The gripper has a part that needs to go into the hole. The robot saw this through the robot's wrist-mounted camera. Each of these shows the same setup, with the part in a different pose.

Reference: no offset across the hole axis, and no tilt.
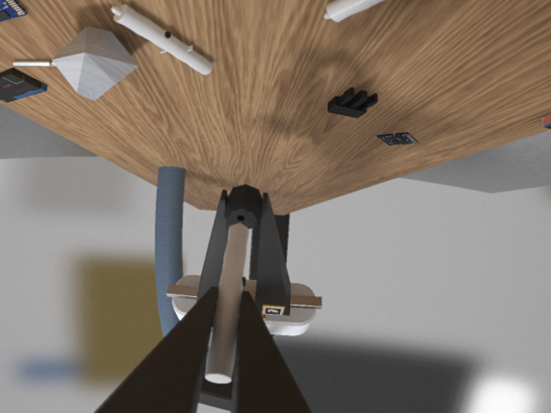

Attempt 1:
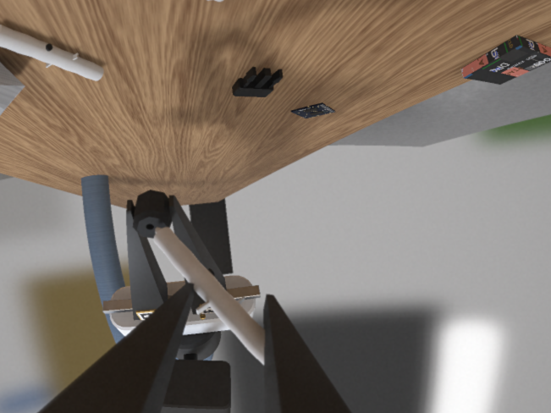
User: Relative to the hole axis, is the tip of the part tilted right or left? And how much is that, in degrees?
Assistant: left, 32 degrees
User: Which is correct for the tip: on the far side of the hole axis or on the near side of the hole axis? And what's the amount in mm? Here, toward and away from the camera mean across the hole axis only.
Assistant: near side, 0.9 mm
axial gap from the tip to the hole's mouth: 2.1 mm

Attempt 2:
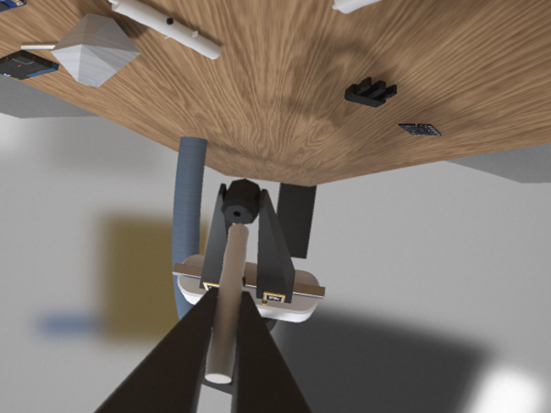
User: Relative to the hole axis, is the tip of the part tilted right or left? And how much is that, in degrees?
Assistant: left, 4 degrees
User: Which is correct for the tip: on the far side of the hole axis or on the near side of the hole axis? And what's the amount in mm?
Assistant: far side, 1.7 mm
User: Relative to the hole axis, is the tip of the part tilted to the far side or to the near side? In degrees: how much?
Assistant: far side, 7 degrees
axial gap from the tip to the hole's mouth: 4.4 mm

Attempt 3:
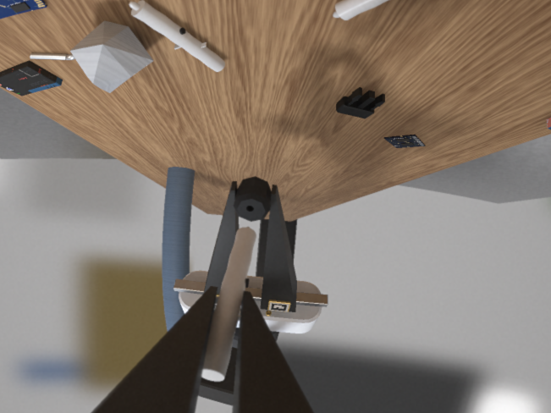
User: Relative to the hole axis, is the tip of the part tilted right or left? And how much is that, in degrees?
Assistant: right, 3 degrees
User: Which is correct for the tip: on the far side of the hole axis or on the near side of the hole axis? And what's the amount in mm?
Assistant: far side, 3.8 mm
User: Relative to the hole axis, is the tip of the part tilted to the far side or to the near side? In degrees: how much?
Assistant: far side, 1 degree
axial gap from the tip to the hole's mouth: 10.9 mm

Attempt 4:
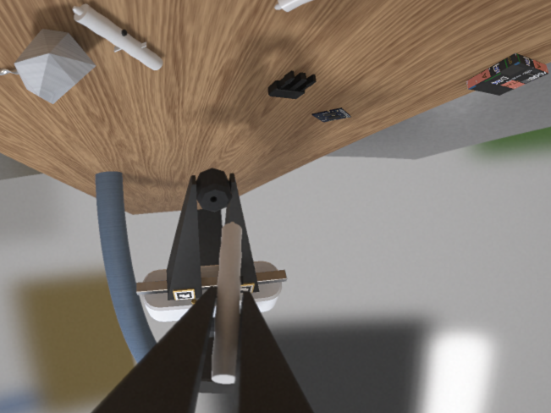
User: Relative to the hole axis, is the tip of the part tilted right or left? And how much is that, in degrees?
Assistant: right, 10 degrees
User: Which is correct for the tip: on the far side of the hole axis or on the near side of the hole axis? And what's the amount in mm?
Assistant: far side, 1.6 mm
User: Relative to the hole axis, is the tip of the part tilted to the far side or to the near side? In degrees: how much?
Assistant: far side, 1 degree
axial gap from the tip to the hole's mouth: 19.3 mm

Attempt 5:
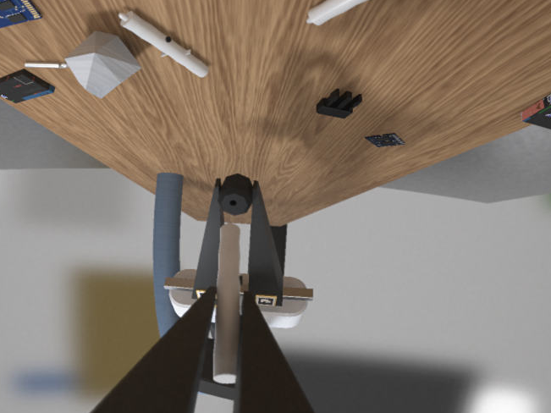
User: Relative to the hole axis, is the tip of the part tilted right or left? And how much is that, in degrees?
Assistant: left, 6 degrees
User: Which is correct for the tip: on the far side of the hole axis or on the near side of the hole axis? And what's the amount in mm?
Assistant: near side, 3.1 mm
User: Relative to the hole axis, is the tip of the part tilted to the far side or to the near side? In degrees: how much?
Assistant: near side, 2 degrees
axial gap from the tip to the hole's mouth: 21.5 mm

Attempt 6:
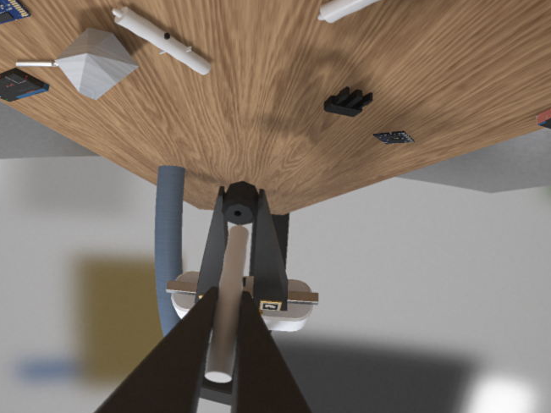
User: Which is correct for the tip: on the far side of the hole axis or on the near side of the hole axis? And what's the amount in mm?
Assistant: near side, 0.4 mm
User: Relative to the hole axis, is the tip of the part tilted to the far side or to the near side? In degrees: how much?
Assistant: far side, 2 degrees
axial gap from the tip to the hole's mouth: 9.7 mm

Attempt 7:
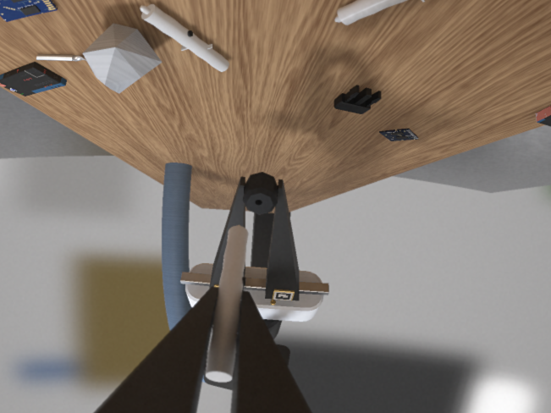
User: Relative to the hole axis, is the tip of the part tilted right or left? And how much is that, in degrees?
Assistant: 0 degrees
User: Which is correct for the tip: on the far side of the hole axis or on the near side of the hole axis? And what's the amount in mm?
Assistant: near side, 0.3 mm
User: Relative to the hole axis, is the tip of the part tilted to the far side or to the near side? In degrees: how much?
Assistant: far side, 2 degrees
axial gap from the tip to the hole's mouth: 21.7 mm
